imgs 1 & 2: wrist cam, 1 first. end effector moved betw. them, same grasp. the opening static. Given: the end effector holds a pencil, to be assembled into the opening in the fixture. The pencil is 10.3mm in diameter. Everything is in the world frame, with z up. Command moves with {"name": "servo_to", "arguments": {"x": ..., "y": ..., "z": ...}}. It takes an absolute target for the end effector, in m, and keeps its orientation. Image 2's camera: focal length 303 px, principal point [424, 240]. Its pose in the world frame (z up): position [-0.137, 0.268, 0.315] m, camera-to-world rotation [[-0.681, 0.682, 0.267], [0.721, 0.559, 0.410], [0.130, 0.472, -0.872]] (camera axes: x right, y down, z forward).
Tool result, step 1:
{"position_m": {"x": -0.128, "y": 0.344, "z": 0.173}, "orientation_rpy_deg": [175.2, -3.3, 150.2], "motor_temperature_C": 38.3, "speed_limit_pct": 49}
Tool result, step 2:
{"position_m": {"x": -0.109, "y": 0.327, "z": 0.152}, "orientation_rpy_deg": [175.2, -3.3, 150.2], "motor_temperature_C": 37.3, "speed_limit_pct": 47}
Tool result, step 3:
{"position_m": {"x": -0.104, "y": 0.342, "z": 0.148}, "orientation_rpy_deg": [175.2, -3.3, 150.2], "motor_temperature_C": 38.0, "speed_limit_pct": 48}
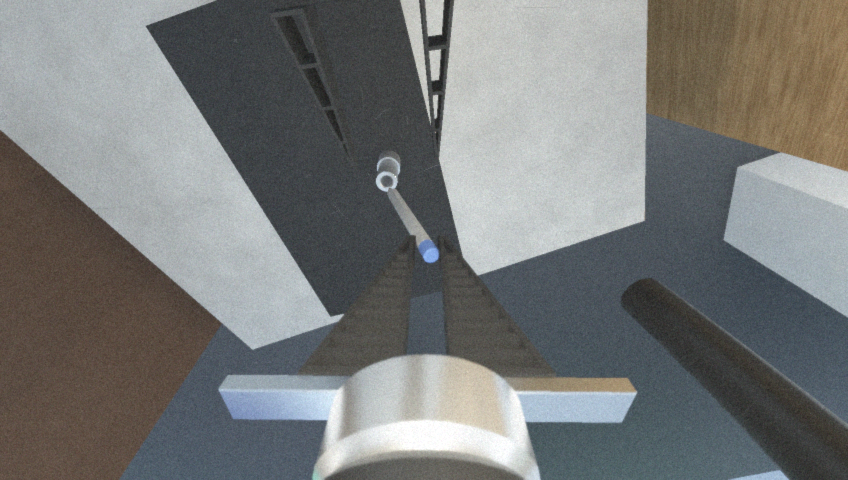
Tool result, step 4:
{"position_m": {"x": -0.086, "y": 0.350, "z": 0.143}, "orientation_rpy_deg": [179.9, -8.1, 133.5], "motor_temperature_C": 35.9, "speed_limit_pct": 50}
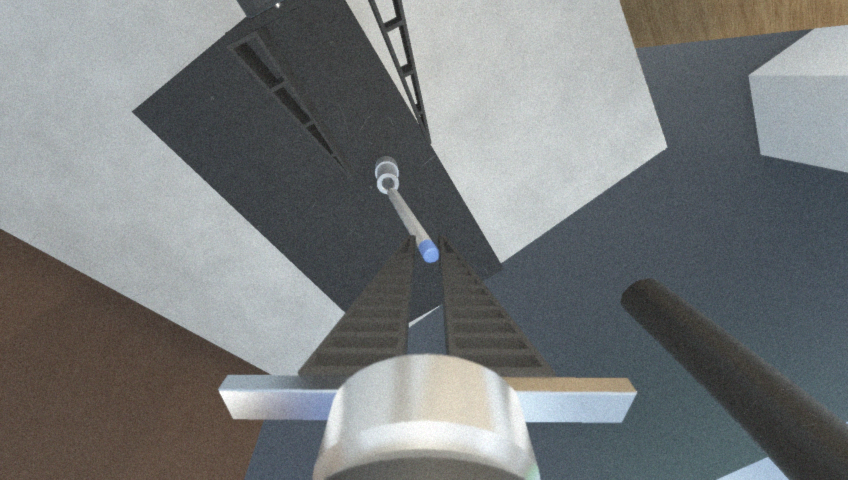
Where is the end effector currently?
{"x": -0.086, "y": 0.350, "z": 0.143}
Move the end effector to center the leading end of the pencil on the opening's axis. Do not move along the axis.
{"name": "servo_to", "arguments": {"x": -0.088, "y": 0.347, "z": 0.143}}
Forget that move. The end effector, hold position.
{"name": "servo_to", "arguments": {"x": -0.086, "y": 0.350, "z": 0.143}}
